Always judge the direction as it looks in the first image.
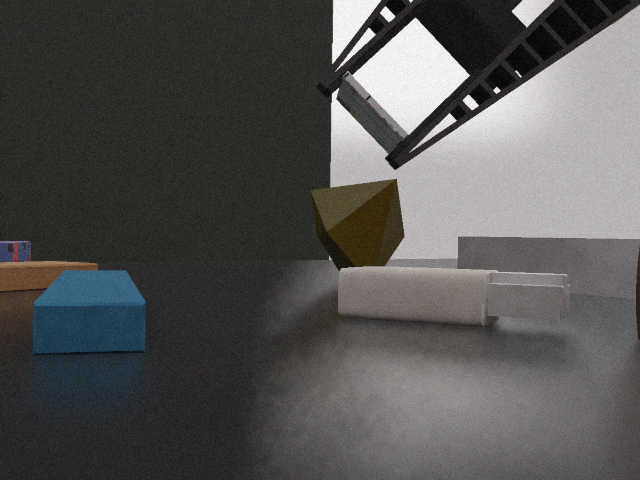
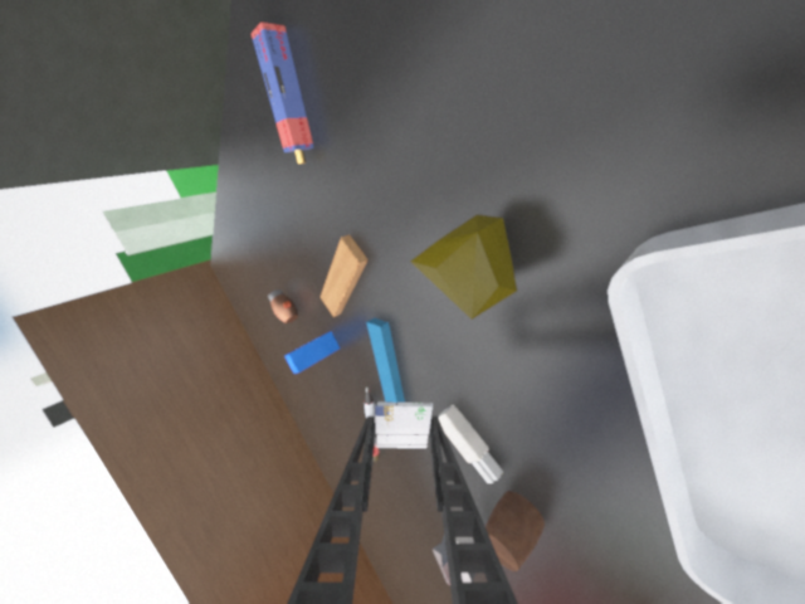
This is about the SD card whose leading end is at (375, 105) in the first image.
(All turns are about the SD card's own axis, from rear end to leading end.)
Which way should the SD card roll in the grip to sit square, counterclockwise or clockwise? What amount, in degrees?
0 deg
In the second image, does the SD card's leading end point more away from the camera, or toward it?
Away
